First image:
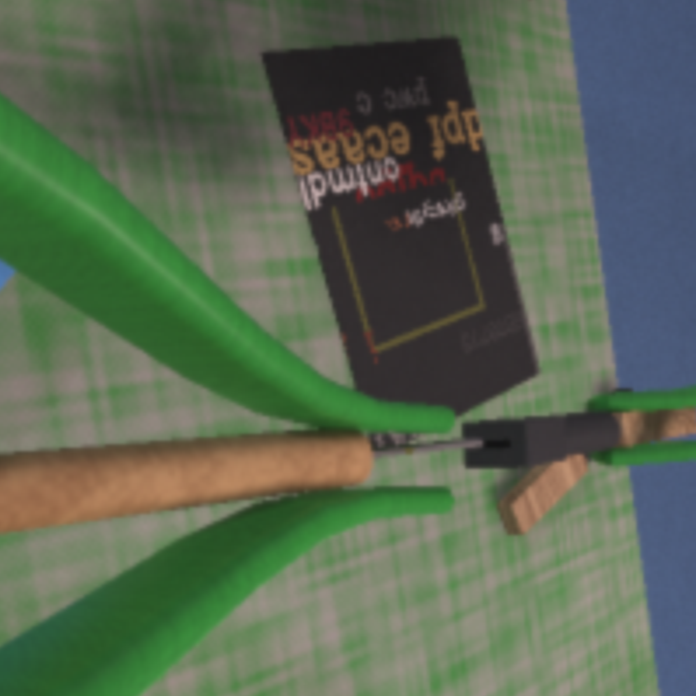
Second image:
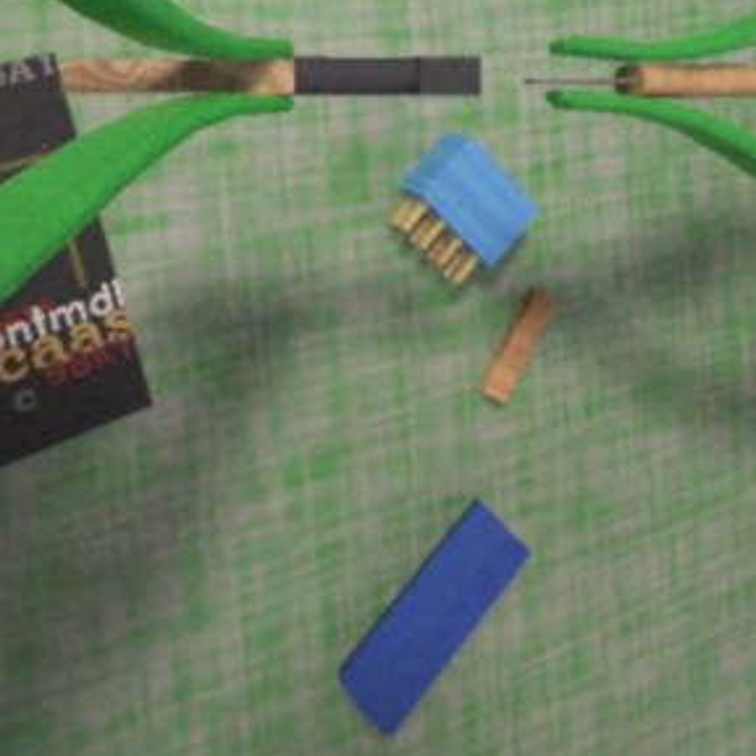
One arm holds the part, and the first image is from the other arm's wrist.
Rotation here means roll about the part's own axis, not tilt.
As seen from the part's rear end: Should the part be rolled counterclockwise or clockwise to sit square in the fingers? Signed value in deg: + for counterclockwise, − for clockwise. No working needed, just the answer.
0

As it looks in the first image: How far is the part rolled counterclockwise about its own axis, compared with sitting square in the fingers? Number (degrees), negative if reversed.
0

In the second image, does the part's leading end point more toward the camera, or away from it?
away
